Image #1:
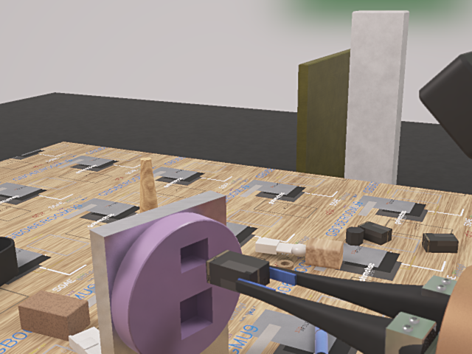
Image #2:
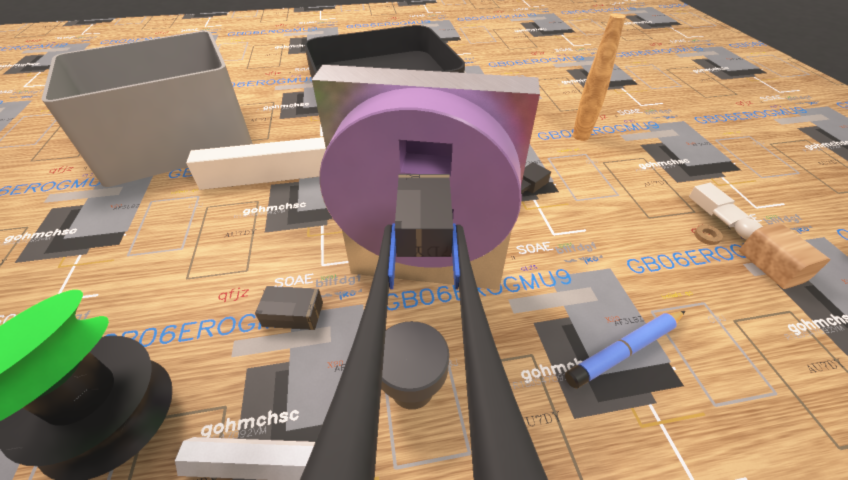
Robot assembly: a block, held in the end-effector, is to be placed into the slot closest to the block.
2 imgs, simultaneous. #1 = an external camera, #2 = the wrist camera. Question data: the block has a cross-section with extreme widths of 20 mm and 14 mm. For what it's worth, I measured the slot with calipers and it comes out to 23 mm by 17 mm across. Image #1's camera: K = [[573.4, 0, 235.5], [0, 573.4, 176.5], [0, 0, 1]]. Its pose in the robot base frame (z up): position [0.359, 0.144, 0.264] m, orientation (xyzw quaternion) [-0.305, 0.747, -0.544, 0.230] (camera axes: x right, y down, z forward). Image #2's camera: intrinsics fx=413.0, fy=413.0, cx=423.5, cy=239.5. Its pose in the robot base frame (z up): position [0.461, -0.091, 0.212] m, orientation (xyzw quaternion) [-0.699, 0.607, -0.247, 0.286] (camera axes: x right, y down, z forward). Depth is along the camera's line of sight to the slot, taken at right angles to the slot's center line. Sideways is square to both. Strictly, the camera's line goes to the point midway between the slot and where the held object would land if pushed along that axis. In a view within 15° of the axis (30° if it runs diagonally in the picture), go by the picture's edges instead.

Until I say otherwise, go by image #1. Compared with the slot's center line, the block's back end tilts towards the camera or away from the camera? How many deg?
away, 5.5°
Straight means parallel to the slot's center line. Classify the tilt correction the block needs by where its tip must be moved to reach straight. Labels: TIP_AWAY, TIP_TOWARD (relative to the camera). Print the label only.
TIP_AWAY
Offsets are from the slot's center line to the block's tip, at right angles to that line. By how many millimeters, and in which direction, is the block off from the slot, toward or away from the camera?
2.6 mm away from the camera
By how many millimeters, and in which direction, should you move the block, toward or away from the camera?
2.6 mm toward the camera
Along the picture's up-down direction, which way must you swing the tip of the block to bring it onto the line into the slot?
Upward
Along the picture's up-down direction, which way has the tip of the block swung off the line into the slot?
Downward
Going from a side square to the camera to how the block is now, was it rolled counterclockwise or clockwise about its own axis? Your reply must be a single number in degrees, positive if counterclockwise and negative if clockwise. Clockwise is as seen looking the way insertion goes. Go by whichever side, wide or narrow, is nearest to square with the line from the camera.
31.4
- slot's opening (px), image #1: (194, 255)
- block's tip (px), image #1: (216, 265)
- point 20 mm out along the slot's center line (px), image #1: (216, 265)
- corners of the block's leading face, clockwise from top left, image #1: (205, 261), (226, 249), (226, 270), (206, 282)
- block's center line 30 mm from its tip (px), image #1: (256, 277)
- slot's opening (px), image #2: (425, 158)
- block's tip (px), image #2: (423, 187)
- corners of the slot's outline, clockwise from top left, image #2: (398, 139), (452, 143), (450, 176), (400, 172)
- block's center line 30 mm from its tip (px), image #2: (423, 238)
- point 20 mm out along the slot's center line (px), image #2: (418, 187)
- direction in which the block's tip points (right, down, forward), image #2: [0.00, -0.69, 0.72]
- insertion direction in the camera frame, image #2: [0.14, -0.71, 0.69]
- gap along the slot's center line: 17.9 mm
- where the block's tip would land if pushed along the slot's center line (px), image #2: (429, 162)
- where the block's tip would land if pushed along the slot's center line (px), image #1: (197, 257)
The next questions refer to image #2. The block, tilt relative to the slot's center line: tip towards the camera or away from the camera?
away
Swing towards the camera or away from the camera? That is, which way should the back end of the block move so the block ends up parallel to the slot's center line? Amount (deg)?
away, 3.4°
